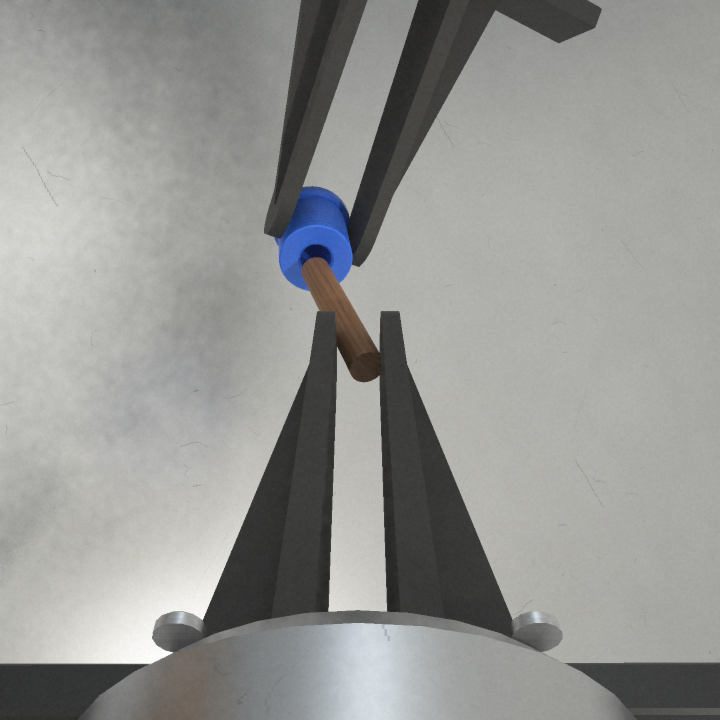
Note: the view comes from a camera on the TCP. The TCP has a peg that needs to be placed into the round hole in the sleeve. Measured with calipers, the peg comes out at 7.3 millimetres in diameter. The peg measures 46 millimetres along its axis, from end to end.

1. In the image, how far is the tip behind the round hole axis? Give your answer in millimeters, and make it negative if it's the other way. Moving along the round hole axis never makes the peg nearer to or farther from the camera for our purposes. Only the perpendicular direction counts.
+1.4
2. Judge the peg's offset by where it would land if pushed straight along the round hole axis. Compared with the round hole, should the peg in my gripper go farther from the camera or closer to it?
It should go closer to the camera.
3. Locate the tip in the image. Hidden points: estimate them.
[315, 270]
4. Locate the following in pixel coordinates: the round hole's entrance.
[316, 259]
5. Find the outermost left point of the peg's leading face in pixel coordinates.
[301, 273]
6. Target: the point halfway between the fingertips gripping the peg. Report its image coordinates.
[358, 334]
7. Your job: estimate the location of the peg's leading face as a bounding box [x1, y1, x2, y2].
[301, 257, 329, 283]
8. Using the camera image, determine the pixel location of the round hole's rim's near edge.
[314, 245]
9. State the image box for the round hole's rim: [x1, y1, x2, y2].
[300, 245, 331, 273]
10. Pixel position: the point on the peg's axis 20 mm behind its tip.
[335, 307]
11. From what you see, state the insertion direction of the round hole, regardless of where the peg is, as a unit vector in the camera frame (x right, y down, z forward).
[-0.11, -0.57, 0.82]
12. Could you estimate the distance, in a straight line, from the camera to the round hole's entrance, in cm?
18.2 cm
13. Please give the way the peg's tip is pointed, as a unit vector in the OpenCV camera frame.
[-0.29, -0.54, 0.79]
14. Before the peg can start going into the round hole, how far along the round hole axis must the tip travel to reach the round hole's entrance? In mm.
3.1 mm
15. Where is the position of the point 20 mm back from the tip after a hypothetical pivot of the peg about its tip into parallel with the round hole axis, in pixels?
[320, 310]
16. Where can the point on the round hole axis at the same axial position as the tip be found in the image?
[316, 265]
